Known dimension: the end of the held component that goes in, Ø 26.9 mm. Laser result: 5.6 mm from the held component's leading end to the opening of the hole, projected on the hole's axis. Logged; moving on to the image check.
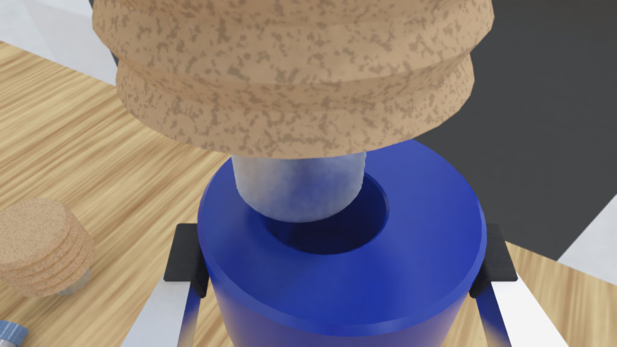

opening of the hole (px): (323, 201)
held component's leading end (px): (299, 177)
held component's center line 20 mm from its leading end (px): (297, 94)
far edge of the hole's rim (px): (322, 162)
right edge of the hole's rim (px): (386, 202)
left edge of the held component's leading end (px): (240, 177)
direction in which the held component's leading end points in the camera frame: [0.00, 0.75, 0.66]
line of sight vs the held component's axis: 48°
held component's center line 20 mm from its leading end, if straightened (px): (297, 94)
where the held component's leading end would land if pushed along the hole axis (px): (300, 196)
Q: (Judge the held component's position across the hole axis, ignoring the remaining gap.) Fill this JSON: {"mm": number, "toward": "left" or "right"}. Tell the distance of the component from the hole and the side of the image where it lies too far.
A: {"mm": 5, "toward": "left"}
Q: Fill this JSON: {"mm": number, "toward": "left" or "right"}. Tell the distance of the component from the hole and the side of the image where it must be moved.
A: {"mm": 5, "toward": "right"}
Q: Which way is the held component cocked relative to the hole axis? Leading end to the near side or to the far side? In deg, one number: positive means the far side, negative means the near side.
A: 0
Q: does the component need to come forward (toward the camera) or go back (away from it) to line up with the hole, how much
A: forward, 2 mm
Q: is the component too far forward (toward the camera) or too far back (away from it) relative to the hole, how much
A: too far back, 2 mm
